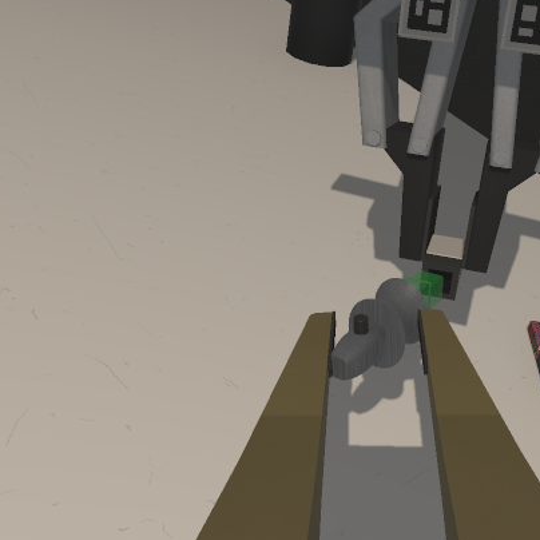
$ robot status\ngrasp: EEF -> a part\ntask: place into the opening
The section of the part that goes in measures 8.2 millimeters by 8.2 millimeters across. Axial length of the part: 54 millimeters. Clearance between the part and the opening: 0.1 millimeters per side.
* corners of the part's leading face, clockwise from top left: (421, 270), (443, 276), (442, 297), (420, 292)
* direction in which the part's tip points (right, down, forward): [0.50, -0.41, 0.76]
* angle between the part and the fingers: 32°
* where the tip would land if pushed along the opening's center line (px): (437, 266)
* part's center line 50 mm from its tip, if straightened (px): (401, 378)
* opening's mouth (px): (438, 281)
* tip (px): (431, 284)
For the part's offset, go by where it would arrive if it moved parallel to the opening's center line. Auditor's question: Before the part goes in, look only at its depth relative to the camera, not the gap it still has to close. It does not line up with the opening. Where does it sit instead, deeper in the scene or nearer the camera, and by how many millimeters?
Nearer the camera, 5.5 mm
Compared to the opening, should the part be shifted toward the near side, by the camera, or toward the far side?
Toward the far side, 5.5 mm.
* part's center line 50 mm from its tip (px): (346, 361)
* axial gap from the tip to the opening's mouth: 12.9 mm
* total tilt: 18°
